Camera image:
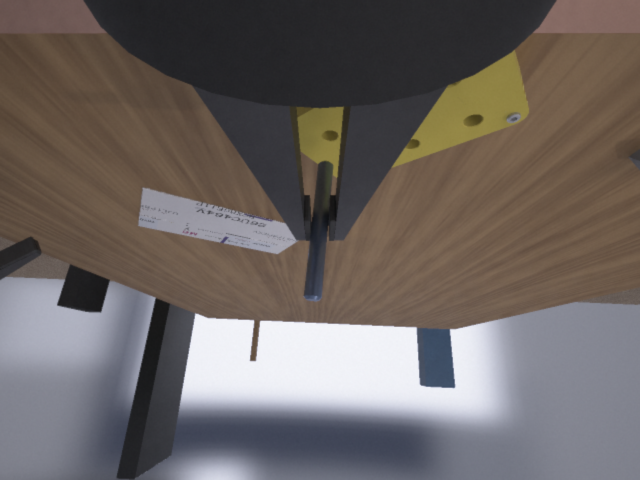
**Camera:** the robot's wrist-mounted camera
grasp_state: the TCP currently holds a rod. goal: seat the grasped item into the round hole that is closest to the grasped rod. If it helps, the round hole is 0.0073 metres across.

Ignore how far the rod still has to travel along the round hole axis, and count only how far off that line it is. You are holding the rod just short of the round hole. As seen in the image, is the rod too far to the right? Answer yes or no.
No

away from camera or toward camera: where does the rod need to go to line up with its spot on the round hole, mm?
toward camera, 2.2 mm

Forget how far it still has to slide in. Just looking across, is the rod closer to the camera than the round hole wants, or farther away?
farther away

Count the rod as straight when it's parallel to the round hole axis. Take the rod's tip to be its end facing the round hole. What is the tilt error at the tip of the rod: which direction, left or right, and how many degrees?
Right, 3°

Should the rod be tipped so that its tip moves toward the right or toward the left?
Its tip should move toward the left.
